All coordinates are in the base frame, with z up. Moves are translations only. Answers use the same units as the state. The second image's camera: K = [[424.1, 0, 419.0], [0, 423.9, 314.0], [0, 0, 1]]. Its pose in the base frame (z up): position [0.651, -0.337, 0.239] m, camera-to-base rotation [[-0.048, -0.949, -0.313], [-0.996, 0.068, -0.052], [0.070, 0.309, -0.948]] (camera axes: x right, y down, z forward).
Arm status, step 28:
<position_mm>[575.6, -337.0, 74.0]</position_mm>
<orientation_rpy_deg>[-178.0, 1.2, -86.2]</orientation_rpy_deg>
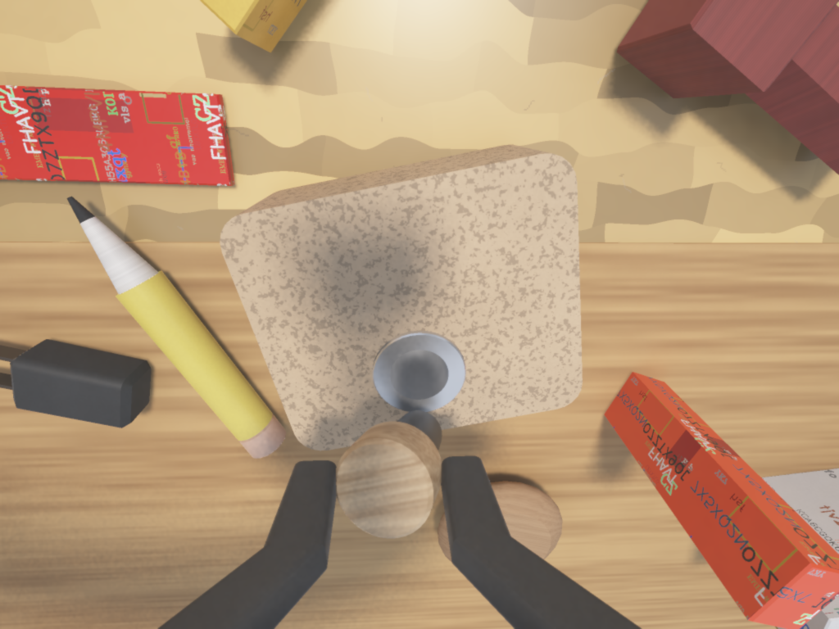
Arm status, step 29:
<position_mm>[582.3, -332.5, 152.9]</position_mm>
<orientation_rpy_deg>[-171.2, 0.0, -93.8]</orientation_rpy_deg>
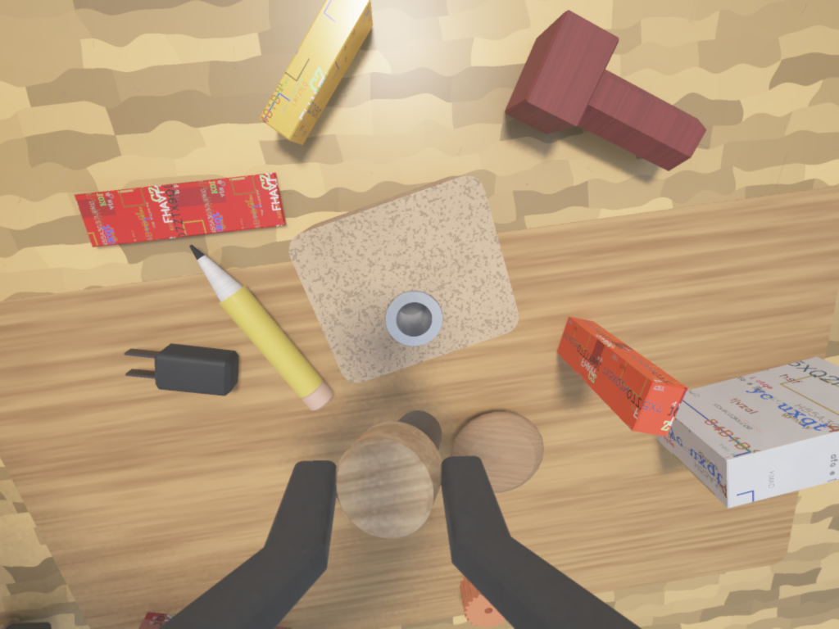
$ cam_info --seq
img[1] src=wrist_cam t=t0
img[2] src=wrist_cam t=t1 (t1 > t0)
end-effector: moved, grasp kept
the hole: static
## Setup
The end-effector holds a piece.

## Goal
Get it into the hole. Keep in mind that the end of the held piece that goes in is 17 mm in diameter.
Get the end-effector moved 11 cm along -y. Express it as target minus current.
[0.0, -110.0, 0.0]
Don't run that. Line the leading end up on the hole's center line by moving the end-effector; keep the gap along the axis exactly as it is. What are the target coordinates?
[590.1, -336.3, 152.9]
